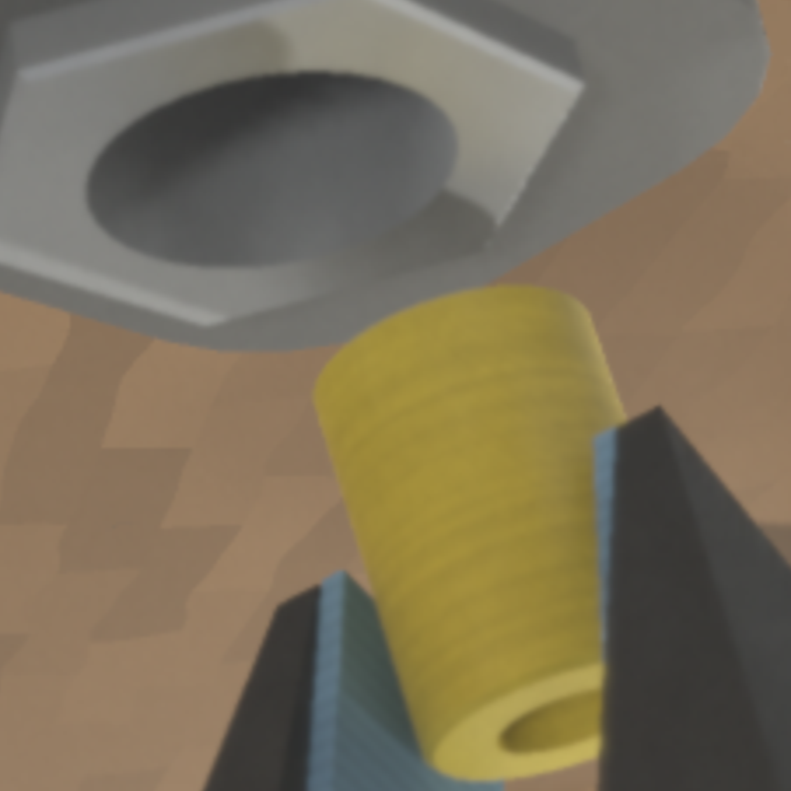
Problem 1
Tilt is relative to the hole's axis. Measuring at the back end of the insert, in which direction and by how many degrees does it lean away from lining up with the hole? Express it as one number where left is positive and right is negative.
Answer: -6°
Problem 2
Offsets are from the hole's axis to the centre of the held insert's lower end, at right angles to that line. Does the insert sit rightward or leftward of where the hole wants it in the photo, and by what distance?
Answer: Rightward, 7 mm
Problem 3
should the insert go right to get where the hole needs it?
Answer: no
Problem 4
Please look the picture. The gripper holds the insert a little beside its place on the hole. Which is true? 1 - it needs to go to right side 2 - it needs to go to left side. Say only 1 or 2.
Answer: 2
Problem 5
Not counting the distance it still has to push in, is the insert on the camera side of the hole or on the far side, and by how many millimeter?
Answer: On the far side, 15 mm.
